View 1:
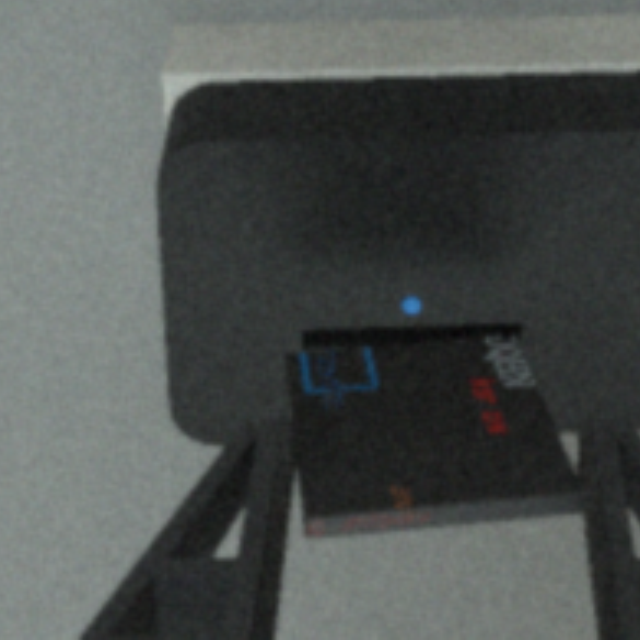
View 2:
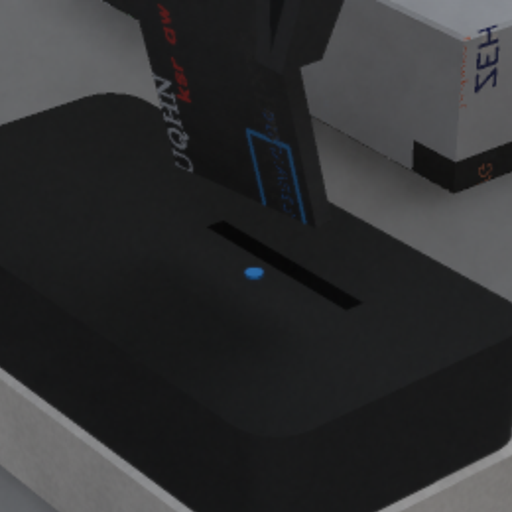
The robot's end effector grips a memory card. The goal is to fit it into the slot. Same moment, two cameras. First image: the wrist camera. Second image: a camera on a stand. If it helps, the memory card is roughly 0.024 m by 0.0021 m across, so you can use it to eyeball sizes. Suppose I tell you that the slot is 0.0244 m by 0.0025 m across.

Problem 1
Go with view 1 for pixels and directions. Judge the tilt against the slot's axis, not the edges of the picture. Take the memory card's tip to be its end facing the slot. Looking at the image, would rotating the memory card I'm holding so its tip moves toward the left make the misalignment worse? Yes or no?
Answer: Yes
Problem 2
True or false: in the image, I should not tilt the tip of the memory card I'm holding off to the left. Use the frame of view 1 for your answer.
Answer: True
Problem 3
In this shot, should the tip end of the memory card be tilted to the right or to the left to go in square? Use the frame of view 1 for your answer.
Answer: It should be tilted to the right.
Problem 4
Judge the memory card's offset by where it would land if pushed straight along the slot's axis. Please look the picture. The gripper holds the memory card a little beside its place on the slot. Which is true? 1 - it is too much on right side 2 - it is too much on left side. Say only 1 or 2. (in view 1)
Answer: 2
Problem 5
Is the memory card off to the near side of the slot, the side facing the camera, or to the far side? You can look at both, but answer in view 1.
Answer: near
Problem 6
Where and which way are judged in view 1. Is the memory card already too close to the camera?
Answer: Yes
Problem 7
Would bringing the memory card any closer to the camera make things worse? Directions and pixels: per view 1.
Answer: Yes
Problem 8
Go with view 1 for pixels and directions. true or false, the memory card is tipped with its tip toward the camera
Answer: false
